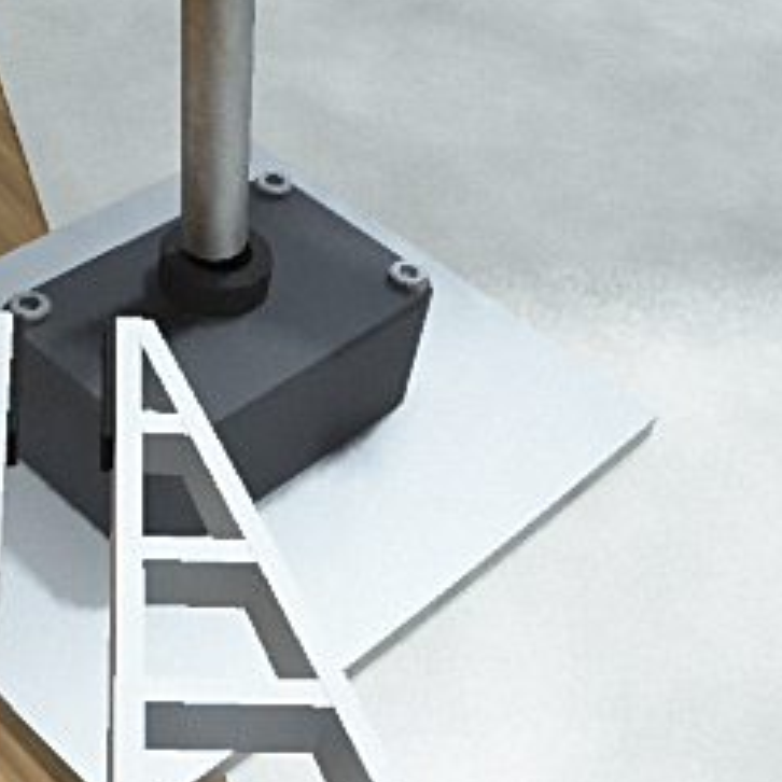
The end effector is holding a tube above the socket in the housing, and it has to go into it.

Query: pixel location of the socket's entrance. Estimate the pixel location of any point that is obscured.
[217, 250]
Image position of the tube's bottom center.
[213, 238]
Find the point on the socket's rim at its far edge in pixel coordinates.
[220, 229]
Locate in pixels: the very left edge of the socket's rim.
[182, 245]
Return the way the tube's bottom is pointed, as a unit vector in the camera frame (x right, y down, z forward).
[0.06, 0.74, 0.67]
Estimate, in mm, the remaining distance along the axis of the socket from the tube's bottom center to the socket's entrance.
4 mm
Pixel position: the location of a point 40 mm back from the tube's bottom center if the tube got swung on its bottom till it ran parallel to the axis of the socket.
[243, 25]
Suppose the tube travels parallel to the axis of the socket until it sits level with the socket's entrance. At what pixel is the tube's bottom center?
[210, 259]
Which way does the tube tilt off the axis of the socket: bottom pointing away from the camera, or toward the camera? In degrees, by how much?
Away, 2°
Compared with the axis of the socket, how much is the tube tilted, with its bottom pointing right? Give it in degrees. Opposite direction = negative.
5
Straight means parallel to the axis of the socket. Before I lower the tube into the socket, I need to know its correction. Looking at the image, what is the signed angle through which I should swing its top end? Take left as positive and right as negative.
-5°
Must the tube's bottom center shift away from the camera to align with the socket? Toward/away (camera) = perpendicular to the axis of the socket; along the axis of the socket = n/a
Yes
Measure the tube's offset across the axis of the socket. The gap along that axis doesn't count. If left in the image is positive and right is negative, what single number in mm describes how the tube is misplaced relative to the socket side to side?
+1 mm
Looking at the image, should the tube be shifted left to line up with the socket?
No
